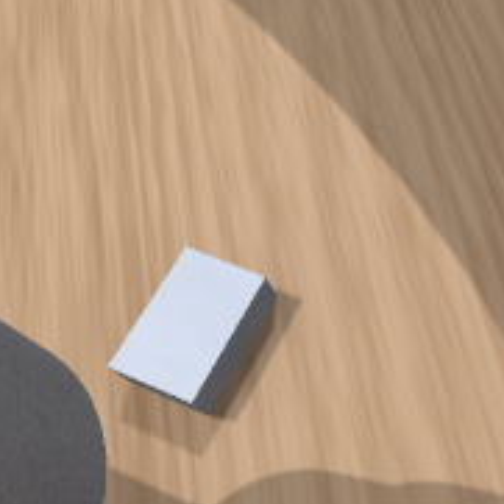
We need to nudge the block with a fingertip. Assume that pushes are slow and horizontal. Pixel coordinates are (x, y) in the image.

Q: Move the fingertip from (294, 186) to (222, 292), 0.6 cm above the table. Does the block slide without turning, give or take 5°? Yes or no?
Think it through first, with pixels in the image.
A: In the image, it goes mostly down.
The center of mass is at (197, 329).
The push's line passes through the center of mass.
Pushing down, through the center of mass, slides it with almost no turn.
Answer: Yes
